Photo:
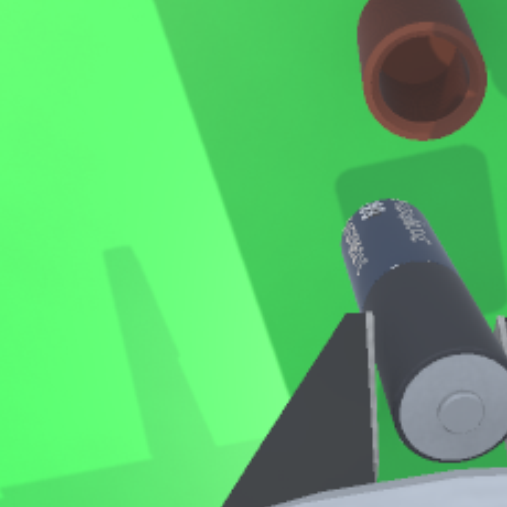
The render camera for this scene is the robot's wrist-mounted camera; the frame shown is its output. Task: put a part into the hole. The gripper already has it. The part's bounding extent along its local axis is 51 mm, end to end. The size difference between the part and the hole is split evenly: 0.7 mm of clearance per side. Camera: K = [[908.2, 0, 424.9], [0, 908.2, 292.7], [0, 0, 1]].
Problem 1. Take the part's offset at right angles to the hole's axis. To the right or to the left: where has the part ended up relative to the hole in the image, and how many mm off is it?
To the left, 11 mm
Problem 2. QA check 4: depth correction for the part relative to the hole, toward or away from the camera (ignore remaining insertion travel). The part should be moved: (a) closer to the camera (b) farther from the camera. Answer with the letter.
a
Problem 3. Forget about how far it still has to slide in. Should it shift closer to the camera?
Yes
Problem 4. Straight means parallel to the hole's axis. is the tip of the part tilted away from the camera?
yes
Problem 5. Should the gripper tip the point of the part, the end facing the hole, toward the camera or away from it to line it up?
Toward the camera
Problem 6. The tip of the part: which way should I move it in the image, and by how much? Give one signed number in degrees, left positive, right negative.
-7.0°
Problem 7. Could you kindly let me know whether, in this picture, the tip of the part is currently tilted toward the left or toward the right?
The tip is tilted toward the left.
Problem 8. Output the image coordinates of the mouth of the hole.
(425, 83)
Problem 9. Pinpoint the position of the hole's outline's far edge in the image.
(432, 125)
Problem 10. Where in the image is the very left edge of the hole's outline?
(380, 92)
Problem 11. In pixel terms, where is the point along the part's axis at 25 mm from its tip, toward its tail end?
(416, 309)
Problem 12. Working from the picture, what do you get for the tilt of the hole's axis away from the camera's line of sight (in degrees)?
23.3
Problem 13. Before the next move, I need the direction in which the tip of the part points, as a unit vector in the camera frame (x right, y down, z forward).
[-0.19, -0.40, 0.89]
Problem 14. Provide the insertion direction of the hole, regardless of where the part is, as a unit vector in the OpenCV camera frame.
[-0.10, -0.58, 0.81]
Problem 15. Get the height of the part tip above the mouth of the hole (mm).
27
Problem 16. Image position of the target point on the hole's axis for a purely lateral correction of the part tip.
(444, 155)
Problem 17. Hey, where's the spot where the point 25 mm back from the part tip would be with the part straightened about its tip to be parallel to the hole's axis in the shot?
(399, 342)
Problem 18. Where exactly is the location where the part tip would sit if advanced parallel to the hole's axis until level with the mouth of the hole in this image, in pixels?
(376, 162)
